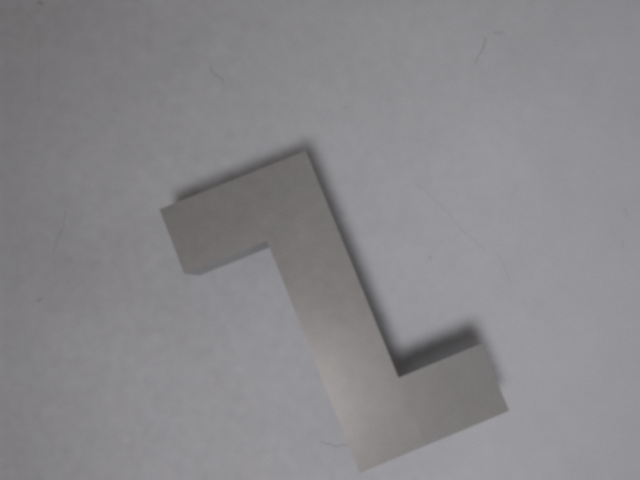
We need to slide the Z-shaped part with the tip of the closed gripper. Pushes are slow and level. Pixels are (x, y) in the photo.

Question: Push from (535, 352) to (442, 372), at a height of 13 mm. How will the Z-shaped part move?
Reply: It slides, and turns clockwise by about 15° (seen from above).
